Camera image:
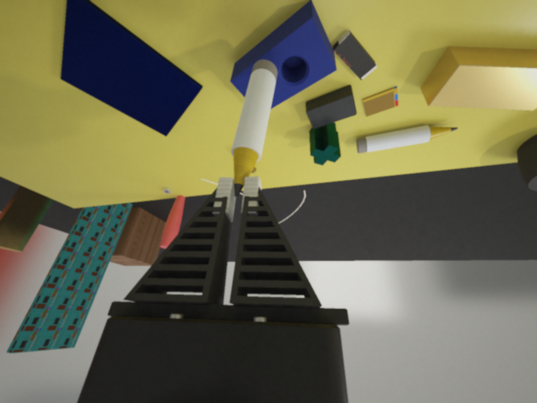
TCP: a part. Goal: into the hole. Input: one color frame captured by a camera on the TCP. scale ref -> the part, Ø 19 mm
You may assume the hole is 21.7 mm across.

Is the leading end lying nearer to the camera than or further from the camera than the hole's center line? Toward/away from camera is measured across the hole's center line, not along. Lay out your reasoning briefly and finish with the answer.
Leading end at (265,71), hole at (293,71)
Gap along the axis ≈ 17.1 mm
Pushed straight in, it lands at (266,58)
Its miss has a component of 11.8 px nearer to the camera
Scale that way ≈ 1.27 px/mm
Offset = 11.8 / 1.27 = 9.3 mm
Answer: Nearer
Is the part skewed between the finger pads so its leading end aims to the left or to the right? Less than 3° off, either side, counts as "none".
Right
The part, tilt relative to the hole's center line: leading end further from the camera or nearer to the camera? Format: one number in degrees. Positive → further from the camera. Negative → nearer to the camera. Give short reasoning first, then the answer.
If it were straight, the part would be seen about 31° from end-on
It's seen about 38° from end-on
Its back end leans 38 - 31 = 7° further from the camera, so its leading end points nearer to the camera
Answer: -7
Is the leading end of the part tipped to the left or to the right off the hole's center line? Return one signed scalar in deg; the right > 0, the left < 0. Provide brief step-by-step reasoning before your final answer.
Leading end at (265,71)
50 mm back along its center line: (253,122)
If it were straight, that would be at (259,116)
The difference has a component of 6.9 px to the left
At about 1.51 px/mm, that's 6.9 / 1.51 = 4.6 mm
Its back end leans asin(4.6 / 50) = 5° that way, so its leading end points to the right
Answer: 5
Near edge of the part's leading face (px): (265,60)
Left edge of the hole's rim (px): (280,70)
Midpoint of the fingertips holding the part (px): (240,182)
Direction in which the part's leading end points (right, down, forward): [0.15, -0.92, 0.37]
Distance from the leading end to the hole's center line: 24.5 mm
